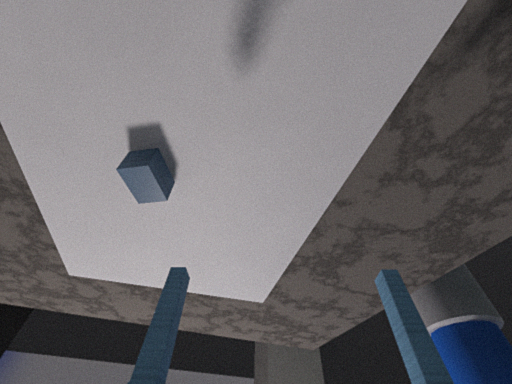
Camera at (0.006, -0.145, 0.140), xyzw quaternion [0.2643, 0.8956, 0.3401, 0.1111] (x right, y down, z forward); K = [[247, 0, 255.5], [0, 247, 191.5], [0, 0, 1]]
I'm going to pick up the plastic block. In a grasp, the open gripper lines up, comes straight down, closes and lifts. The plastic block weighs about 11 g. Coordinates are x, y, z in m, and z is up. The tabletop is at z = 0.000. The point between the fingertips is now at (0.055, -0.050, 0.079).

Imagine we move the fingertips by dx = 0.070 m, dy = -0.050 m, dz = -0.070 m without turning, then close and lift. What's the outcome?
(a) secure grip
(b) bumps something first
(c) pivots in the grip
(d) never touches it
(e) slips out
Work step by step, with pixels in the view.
Open fingertips: (85, 175) and (215, 175)
Their height above the table: 0.009 m
Way in: clear.
The fingers overlap it by 0.011 m from their tips.
Width at the pads: 0.021 m
Once gripped, the pads press on it about 5° from head-on.
Weight: about 11 g
Center of mass: (148, 176), 0.000 m horizontally from the middle of where it's gripped
The pads can hold that.
Answer: a
